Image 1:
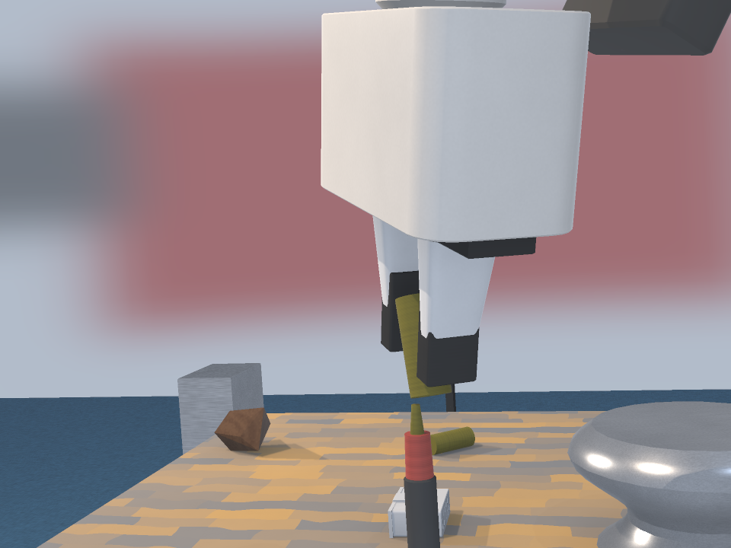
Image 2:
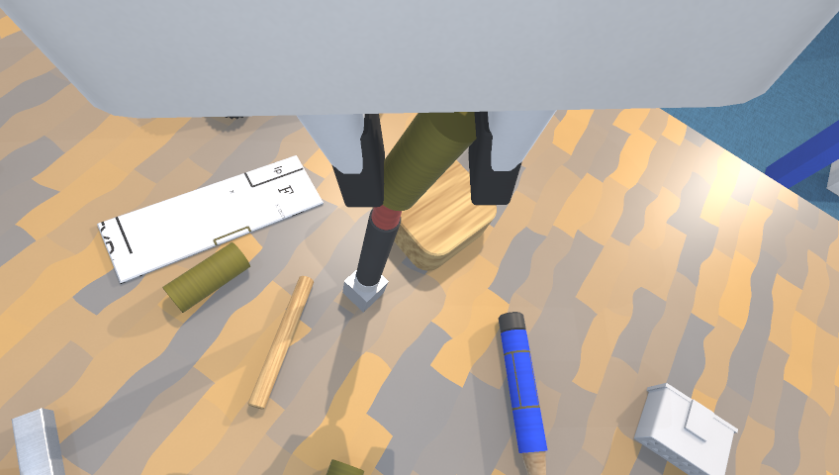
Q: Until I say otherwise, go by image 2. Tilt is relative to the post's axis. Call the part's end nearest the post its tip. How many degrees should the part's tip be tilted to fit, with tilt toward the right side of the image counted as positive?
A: 14.1°

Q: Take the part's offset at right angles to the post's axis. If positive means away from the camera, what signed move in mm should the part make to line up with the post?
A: +6 mm

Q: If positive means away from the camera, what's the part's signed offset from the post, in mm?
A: -6 mm

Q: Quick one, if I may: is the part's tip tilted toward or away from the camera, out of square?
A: Toward

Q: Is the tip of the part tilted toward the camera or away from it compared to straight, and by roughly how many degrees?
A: Toward the camera, 3.5°

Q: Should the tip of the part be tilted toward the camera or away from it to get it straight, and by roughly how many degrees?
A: Away from the camera, 3.5°
